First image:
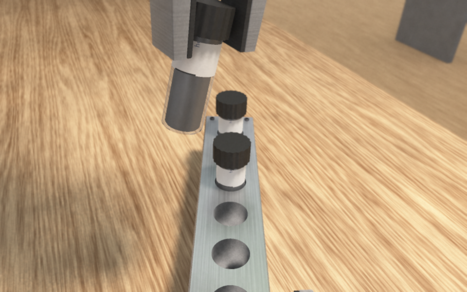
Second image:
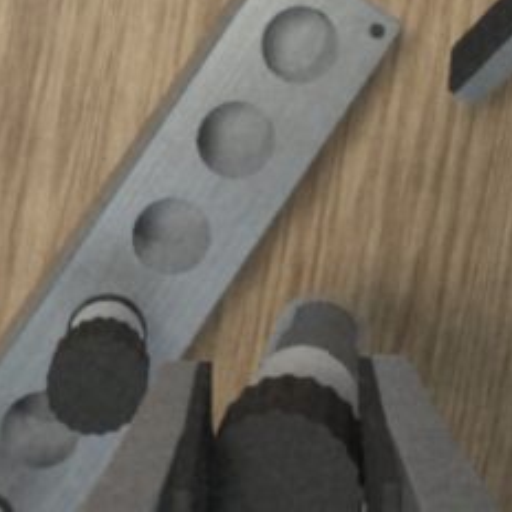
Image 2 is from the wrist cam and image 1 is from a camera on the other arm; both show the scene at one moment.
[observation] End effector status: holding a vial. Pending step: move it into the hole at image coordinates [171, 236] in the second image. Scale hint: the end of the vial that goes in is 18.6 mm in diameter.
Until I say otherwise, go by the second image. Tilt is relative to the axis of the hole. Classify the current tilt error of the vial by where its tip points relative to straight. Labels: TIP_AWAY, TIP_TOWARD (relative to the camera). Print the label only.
TIP_AWAY
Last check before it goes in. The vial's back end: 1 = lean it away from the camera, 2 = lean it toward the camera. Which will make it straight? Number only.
1
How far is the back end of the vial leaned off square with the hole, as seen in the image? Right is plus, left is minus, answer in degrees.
-13.9°
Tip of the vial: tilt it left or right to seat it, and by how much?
Left by 13.9°
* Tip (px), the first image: (181, 126)
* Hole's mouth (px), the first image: (230, 213)
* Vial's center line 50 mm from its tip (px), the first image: (205, 13)
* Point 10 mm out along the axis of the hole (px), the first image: (231, 200)
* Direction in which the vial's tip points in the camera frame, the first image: [-0.24, 0.87, 0.43]
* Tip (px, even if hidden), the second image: (322, 337)
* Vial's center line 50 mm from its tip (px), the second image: (285, 474)
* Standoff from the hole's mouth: 69.5 mm
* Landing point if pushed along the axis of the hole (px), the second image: (285, 230)
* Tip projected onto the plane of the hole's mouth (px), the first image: (186, 234)
